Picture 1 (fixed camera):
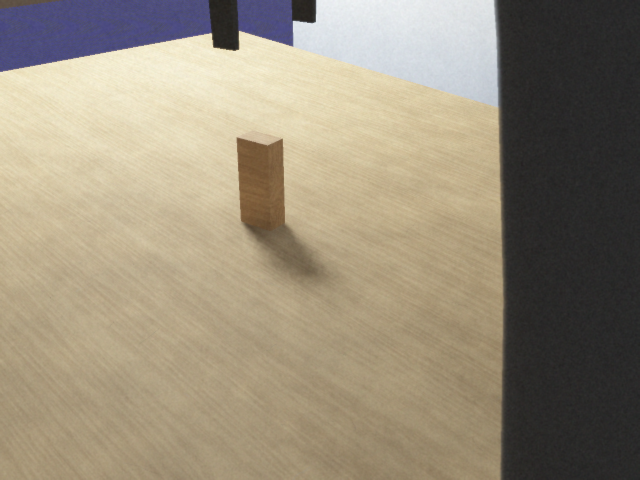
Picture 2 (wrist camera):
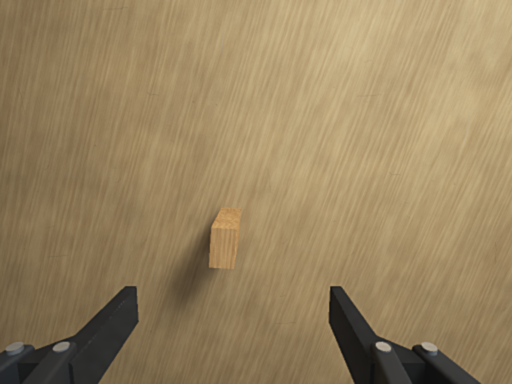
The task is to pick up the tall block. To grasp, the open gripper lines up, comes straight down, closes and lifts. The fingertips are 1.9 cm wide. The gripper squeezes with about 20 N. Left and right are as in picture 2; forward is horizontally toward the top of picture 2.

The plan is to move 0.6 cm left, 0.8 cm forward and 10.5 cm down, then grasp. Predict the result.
It's held firmly, and lifts cleanly.
